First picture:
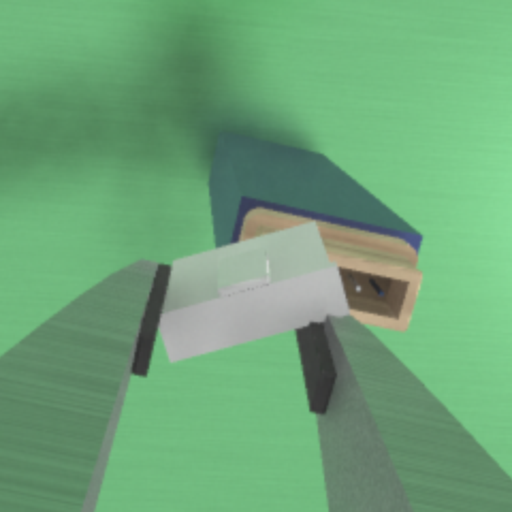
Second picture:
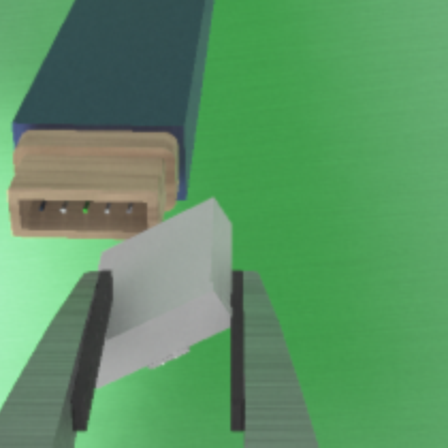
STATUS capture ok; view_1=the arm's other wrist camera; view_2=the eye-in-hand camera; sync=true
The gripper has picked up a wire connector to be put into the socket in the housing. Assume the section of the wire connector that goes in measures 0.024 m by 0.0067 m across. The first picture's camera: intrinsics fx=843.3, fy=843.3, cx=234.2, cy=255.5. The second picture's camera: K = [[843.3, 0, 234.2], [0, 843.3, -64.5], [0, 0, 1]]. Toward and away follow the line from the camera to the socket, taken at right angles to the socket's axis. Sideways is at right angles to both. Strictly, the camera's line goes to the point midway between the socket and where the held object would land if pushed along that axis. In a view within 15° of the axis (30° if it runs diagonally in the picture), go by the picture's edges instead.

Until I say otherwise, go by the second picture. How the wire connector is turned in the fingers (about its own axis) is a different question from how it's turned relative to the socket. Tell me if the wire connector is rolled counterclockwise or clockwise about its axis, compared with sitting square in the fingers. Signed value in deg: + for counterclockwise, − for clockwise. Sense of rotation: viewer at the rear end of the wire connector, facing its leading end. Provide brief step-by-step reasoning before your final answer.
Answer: Across its leading end, its midline runs from (111, 264) to (222, 209)
Square in the fingers, that would run from (101, 237) to (231, 237)
So it's rolled about 29° counterclockwise
So: +29
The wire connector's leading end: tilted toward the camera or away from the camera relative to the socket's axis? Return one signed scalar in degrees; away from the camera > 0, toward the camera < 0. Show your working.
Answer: If it were straight, the wire connector would be seen about 40° from end-on
It's seen about 36° from end-on
Its rear end leans 40 - 36 = 4° toward the camera, so its leading end points away from the camera
So: +4
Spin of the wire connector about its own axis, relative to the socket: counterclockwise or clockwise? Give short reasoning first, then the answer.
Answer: Across its leading end, its midline runs from (111, 264) to (222, 209)
Matched to the socket, that would run from (101, 237) to (231, 237)
So it's rolled about 29° counterclockwise
So: counterclockwise
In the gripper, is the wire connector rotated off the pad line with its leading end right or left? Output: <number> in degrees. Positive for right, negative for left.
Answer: 0
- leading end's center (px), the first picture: (249, 259)
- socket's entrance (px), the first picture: (336, 286)
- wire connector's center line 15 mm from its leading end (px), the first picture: (250, 289)
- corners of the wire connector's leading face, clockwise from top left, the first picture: (173, 259), (314, 220), (325, 258), (185, 296)
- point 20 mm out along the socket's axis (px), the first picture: (358, 323)
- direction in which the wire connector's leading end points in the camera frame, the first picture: [0.00, -0.29, 0.96]
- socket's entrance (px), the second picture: (83, 216)
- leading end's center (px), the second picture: (166, 237)
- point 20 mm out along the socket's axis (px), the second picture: (58, 294)
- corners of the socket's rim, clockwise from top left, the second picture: (18, 199), (146, 202), (148, 232), (21, 229)
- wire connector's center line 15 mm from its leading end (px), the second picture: (159, 293)
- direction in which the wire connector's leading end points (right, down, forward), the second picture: [0.00, -0.28, 0.96]
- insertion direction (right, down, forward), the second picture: [0.04, -0.34, 0.94]
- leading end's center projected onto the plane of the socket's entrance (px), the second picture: (168, 227)
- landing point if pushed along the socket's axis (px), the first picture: (248, 255)
